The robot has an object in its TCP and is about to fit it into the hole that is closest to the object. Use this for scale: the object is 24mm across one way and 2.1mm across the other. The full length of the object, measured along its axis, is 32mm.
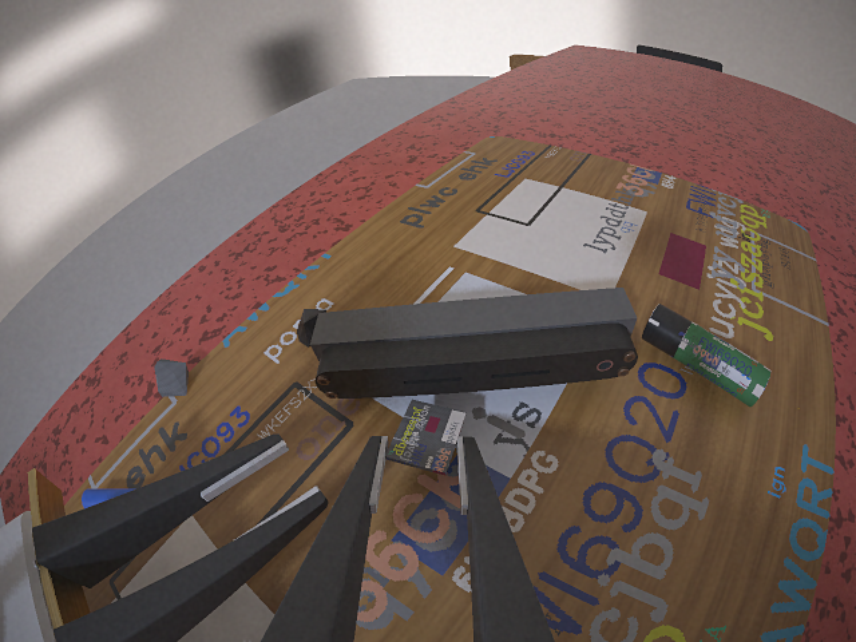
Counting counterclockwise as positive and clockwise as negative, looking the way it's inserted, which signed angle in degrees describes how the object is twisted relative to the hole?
-7°
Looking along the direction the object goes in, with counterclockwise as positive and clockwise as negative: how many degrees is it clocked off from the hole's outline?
-7°
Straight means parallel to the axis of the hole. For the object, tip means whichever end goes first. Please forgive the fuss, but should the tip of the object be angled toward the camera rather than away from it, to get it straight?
Yes
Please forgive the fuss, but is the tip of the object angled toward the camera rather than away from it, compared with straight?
No
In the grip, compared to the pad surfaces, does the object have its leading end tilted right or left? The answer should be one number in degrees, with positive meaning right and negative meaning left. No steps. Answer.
16
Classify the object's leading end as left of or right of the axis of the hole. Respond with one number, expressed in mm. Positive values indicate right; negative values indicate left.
2.6
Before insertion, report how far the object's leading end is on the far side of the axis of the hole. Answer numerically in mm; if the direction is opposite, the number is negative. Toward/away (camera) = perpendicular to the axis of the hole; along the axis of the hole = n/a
9.2
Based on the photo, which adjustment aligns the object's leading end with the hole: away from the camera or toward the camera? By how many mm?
toward, 9.2 mm
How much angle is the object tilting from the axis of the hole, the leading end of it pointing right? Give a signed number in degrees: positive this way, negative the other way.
16
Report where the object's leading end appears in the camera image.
(438, 407)
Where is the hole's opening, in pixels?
(432, 381)
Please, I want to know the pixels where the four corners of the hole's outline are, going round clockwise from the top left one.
(403, 381), (461, 377), (462, 380), (404, 384)
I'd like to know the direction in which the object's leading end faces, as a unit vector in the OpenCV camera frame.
[0.30, -0.54, 0.79]
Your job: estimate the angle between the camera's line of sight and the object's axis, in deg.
49°
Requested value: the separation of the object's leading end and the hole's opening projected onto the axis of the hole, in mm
7.1 mm
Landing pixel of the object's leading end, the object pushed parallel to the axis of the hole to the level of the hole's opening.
(438, 393)
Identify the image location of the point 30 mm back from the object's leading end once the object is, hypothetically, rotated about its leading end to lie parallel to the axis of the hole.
(438, 472)
